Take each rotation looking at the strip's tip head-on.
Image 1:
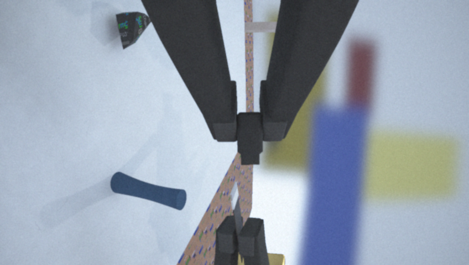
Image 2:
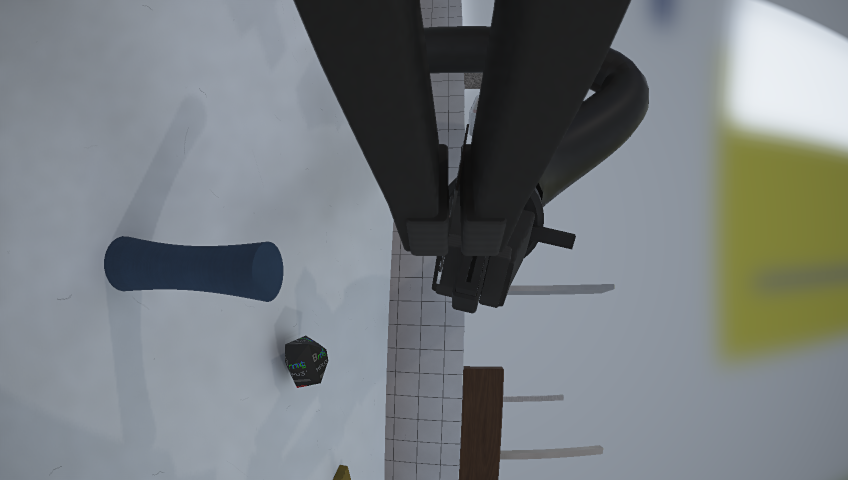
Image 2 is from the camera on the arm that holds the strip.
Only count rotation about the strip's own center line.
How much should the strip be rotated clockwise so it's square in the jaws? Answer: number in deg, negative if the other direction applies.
9
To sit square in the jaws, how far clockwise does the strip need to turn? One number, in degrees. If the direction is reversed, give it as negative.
9
